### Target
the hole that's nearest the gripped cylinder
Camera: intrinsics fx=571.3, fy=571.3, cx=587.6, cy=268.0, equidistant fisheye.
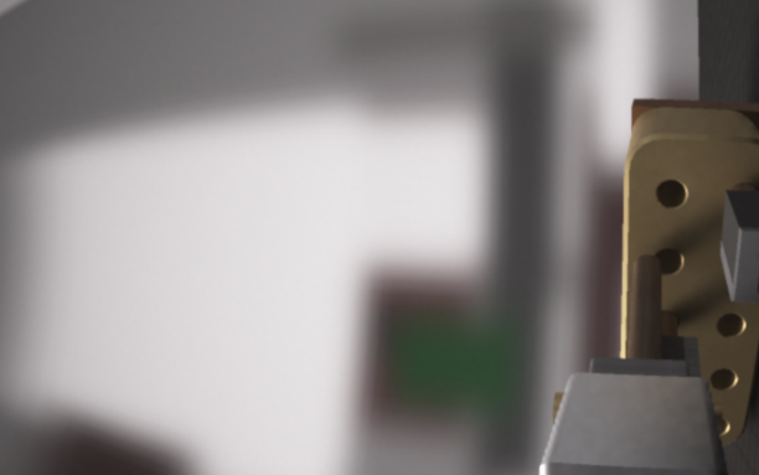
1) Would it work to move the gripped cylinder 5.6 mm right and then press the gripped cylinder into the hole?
No. Swing the gripped cylinder's rear end 9° towards the camera, pivoting on its tip. Then make that move, and slide it straight in.
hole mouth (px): (668, 261)
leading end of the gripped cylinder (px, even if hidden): (647, 264)
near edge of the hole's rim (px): (668, 248)
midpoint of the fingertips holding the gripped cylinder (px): (637, 418)
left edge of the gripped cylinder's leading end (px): (637, 264)
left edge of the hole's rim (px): (654, 261)
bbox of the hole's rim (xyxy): [654, 248, 682, 274]
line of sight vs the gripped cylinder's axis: 34°
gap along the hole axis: 2.4 mm
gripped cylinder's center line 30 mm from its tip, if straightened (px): (644, 320)
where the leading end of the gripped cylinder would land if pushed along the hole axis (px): (647, 260)
